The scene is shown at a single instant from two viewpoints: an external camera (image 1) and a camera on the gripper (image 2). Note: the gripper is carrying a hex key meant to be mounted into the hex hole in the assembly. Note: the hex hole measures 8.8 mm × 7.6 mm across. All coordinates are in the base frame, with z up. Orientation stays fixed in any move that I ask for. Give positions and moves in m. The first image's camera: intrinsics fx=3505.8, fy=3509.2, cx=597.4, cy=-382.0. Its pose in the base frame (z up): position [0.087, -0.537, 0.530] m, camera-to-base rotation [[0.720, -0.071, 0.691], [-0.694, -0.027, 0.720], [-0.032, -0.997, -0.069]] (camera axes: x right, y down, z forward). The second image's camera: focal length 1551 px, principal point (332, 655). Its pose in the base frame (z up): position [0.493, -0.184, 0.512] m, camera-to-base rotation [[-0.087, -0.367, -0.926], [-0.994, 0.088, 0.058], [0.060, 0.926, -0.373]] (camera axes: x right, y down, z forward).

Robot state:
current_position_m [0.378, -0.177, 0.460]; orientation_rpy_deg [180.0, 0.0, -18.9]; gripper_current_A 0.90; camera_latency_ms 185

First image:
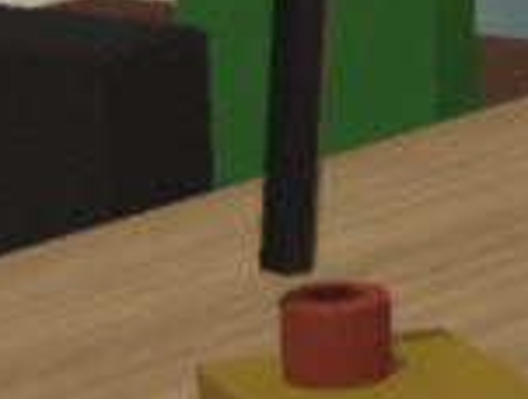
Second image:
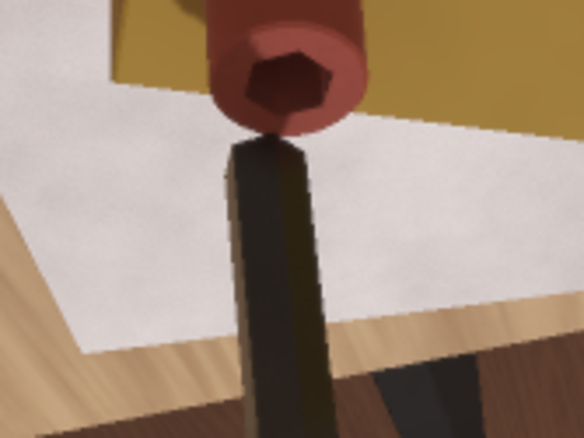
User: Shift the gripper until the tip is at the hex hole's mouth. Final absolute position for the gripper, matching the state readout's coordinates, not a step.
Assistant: [0.383, -0.180, 0.456]
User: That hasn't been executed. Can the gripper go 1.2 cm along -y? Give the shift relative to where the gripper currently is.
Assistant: [0.000, -0.012, 0.000]
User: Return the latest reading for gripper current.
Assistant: 0.90 A
